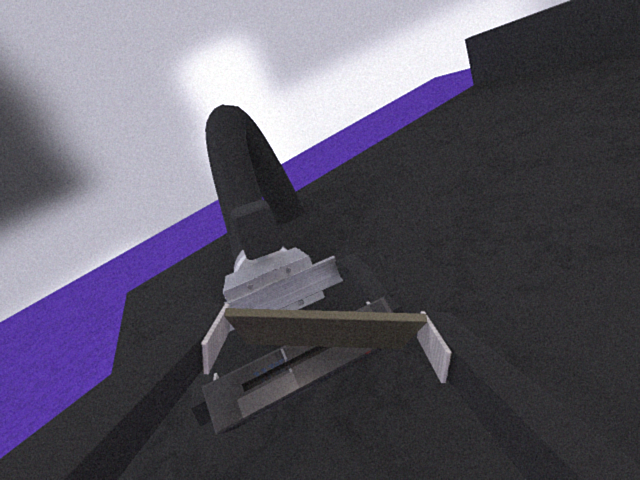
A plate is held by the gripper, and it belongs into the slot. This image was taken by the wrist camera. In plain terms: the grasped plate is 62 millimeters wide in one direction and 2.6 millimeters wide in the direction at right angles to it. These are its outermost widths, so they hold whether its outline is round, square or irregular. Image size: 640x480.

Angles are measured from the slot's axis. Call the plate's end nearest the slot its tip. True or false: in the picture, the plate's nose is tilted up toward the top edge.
False
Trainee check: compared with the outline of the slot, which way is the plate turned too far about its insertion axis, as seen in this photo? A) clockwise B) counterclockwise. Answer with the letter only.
A
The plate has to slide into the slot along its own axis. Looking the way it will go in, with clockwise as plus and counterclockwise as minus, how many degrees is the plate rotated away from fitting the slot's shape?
+28°
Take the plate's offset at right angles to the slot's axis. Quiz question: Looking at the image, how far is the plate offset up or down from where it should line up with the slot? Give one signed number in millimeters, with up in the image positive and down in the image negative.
+2 mm
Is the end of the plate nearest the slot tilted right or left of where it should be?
right
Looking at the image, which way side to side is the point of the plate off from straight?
Right
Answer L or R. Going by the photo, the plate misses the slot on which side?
R
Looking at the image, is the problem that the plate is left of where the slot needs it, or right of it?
It's right of it.
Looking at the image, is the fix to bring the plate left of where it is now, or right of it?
The fix is to bring it left.
